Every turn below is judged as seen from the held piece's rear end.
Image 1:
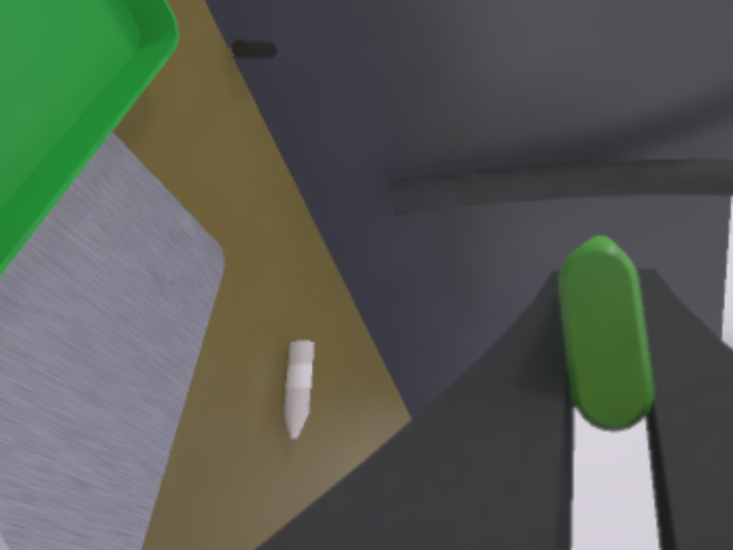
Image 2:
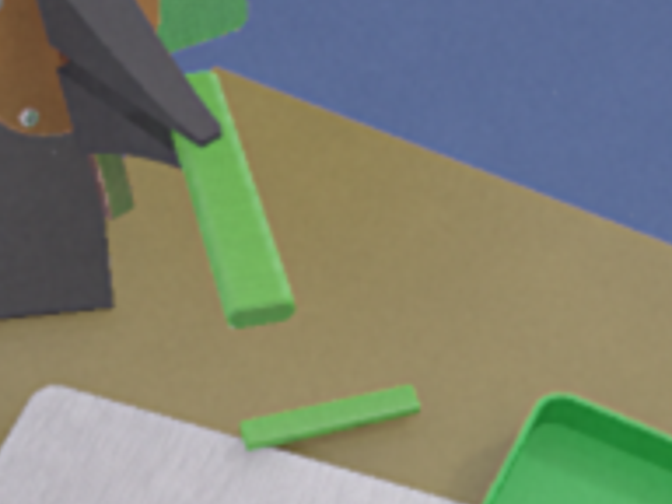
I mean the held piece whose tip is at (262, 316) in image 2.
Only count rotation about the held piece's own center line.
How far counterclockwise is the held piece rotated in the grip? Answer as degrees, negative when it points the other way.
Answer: 5
